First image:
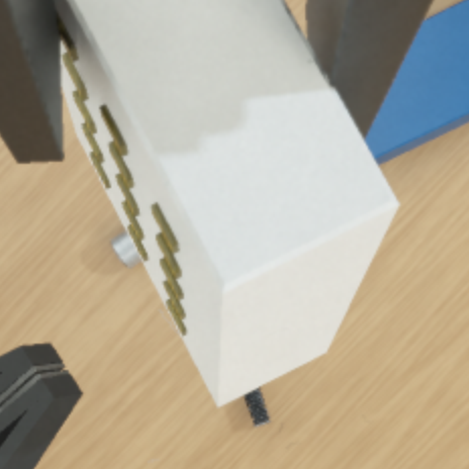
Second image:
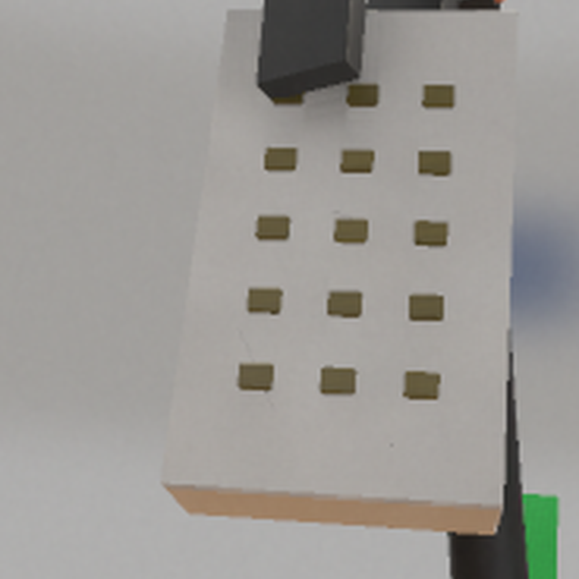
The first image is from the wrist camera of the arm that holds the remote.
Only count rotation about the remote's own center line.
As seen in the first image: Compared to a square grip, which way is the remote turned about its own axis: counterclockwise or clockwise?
counterclockwise
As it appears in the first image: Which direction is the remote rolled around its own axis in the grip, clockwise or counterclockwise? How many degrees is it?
24° counterclockwise
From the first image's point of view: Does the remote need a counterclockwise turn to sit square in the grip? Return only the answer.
no
